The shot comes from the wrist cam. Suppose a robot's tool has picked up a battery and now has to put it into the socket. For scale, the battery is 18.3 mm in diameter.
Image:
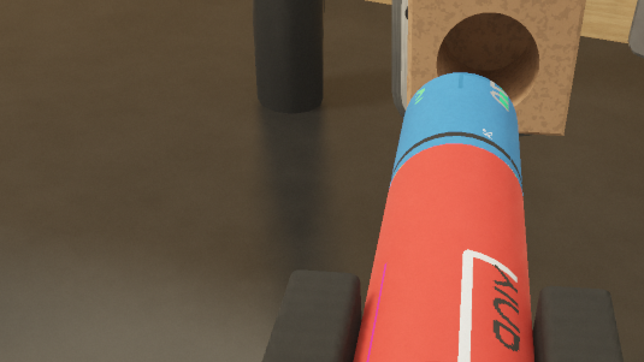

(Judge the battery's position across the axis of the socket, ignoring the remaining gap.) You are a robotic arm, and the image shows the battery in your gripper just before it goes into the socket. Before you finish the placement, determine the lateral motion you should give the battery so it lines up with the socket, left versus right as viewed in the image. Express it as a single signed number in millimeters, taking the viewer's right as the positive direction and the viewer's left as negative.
+4 mm
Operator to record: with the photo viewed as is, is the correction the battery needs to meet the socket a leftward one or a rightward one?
Rightward
